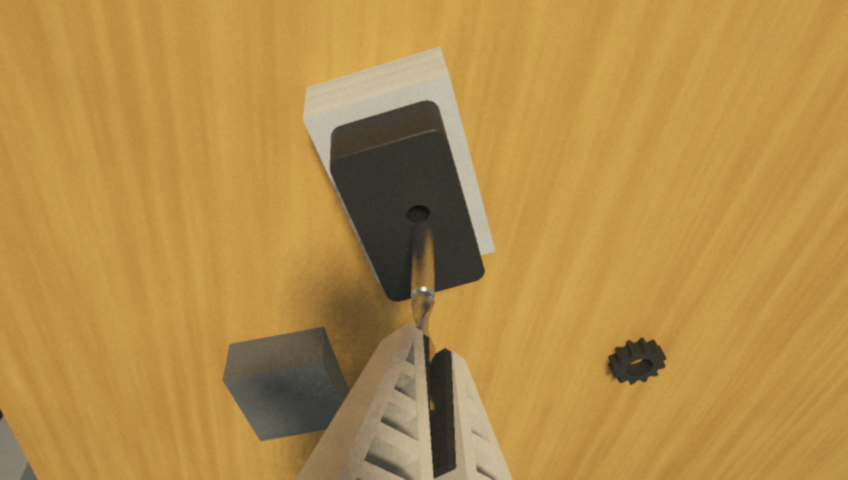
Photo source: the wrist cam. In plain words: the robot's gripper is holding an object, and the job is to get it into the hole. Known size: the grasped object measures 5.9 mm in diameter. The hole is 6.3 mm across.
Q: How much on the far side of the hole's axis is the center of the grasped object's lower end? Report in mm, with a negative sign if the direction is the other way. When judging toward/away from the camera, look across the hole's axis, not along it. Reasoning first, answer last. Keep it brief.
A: Leading end at (423, 227), hole at (418, 215)
Gap along the axis ≈ 1.8 mm
Pushed straight in, it lands at (422, 223)
Its miss has a component of 8.0 px farther from the camera
Scale that way ≈ 2.81 px/mm
Offset = 8.0 / 2.81 = 2.8 mm
Final answer: 2.8

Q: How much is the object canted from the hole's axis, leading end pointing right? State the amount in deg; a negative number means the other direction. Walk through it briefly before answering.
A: Leading end at (423, 227)
30 mm back along its center line: (422, 307)
If it were straight, that would be at (435, 303)
The difference has a component of 13.0 px left
At about 4.13 px/mm, that's 13.0 / 4.13 = 3.1 mm
Its rear end leans asin(3.1 / 30) = 6° that way, so its leading end points right
Final answer: 6

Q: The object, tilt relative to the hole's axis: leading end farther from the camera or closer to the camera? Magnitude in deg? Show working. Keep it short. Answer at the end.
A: Leading end at (423, 227)
30 mm back along its center line: (422, 307)
If it were straight, that would be at (435, 303)
The difference has a component of 2.8 px farther from the camera
At about 2.88 px/mm, that's 2.8 / 2.88 = 1.0 mm
Its rear end leans asin(1.0 / 30) = 2° that way, so its leading end points closer to the camera
Final answer: closer, 2°
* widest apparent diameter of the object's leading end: 17 px
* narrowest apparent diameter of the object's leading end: 13 px
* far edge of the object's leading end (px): (424, 233)
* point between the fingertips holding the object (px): (423, 349)
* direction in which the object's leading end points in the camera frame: [0.00, -0.67, 0.74]
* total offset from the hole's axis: 3.0 mm
